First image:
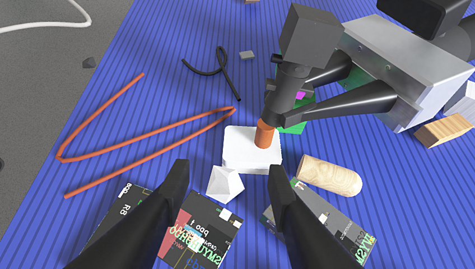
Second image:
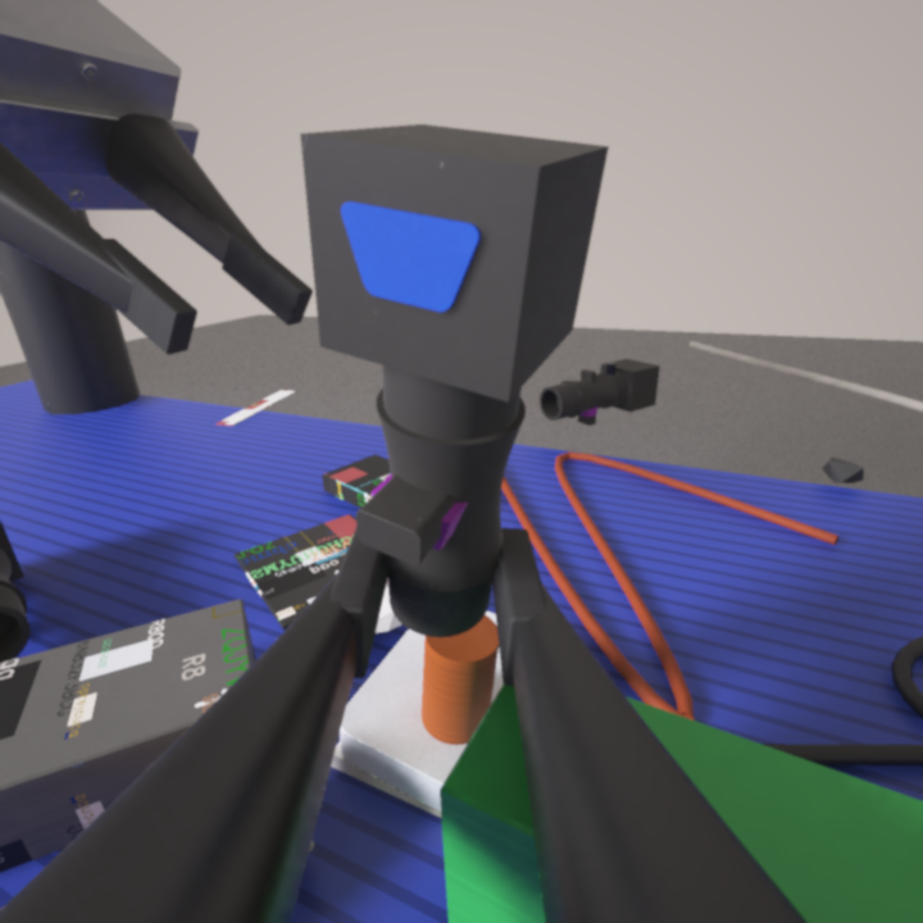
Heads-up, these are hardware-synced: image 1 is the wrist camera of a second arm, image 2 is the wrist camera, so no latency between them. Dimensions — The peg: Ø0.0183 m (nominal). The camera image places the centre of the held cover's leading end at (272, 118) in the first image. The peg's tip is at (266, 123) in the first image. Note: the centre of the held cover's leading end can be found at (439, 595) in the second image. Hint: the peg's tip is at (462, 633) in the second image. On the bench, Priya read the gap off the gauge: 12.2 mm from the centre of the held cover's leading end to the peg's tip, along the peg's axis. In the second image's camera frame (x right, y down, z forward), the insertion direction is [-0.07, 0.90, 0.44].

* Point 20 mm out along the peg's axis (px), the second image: (468, 566)
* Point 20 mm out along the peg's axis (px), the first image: (269, 108)
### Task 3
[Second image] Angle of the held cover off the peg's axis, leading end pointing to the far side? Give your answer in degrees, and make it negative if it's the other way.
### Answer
10
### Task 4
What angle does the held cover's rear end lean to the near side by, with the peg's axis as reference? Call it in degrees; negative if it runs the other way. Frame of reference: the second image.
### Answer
10
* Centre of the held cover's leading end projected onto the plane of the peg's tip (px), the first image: (270, 127)
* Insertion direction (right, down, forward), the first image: [-0.05, 0.66, 0.75]
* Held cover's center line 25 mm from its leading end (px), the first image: (282, 96)
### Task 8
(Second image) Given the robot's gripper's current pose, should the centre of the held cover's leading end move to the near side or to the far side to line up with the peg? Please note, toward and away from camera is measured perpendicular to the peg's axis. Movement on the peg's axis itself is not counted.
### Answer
Far side
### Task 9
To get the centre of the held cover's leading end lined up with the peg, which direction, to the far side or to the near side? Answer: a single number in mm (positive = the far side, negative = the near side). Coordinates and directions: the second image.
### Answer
1.3
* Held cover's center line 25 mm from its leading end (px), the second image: (444, 515)
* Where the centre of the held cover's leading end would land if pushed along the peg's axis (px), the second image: (437, 635)
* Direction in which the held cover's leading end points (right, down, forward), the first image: [-0.21, 0.69, 0.69]
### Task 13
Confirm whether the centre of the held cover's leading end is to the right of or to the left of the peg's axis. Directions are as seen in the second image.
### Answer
Left
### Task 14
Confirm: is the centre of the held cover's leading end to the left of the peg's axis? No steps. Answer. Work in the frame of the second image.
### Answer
Yes
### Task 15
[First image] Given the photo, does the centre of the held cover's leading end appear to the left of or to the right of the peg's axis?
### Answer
Right
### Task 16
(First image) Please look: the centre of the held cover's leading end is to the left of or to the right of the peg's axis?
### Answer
Right
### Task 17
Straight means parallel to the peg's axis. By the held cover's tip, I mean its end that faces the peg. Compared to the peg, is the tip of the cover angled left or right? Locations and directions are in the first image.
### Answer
Left.
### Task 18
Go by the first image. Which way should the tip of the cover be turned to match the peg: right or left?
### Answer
Right
